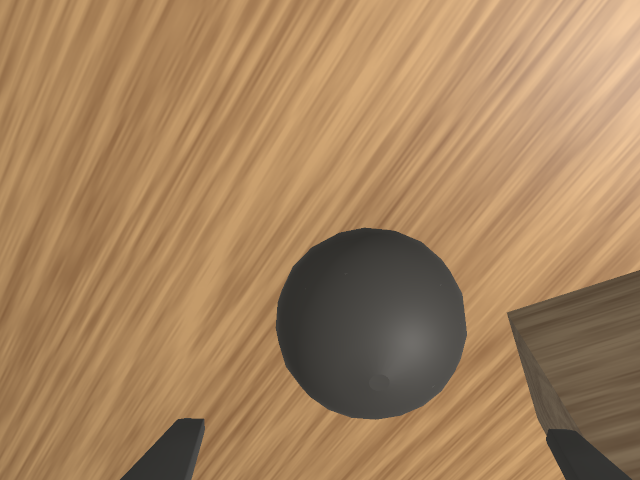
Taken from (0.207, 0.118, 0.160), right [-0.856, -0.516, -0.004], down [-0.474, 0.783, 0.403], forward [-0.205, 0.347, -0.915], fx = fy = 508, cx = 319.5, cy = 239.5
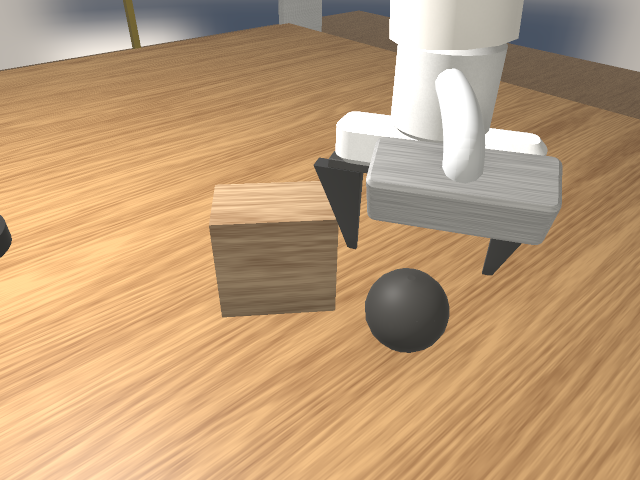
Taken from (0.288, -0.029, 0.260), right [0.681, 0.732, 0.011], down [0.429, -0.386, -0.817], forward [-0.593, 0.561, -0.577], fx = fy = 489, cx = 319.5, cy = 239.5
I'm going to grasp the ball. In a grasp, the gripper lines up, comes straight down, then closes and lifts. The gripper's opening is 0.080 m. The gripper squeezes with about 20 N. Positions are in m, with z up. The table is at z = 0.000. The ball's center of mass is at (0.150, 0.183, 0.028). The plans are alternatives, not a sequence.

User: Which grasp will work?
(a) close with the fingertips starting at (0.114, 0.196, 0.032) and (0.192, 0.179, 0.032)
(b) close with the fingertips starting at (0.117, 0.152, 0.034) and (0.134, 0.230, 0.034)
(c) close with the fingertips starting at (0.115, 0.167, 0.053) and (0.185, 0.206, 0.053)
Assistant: (a)
